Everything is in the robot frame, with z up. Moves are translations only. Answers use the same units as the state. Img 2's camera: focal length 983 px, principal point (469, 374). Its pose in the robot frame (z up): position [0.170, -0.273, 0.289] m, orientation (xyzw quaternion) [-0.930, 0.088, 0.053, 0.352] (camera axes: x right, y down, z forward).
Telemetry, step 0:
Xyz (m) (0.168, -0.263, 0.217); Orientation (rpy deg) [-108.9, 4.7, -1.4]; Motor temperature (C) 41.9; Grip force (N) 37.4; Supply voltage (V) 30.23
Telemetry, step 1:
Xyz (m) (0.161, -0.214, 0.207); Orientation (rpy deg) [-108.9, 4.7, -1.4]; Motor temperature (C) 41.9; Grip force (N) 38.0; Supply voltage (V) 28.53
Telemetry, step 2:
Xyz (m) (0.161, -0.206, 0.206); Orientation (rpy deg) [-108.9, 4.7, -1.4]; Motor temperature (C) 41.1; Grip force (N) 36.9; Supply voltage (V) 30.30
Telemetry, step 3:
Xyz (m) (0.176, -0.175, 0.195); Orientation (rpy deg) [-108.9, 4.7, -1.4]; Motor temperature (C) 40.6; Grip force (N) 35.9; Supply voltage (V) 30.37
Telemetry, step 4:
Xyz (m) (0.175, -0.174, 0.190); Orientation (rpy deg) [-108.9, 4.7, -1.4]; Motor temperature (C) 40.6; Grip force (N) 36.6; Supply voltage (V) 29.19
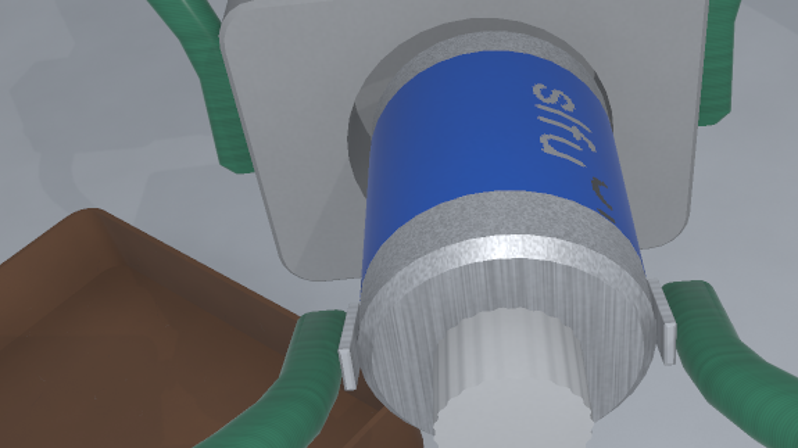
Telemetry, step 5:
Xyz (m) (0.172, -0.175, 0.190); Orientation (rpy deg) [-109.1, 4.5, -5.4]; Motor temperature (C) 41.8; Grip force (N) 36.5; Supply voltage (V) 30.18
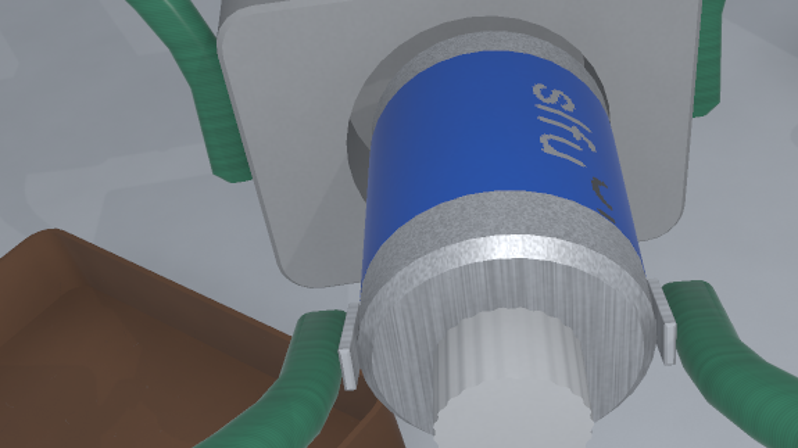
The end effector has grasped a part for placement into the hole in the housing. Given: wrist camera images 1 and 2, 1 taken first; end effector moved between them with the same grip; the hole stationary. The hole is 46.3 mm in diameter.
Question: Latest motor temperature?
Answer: 41.8 C
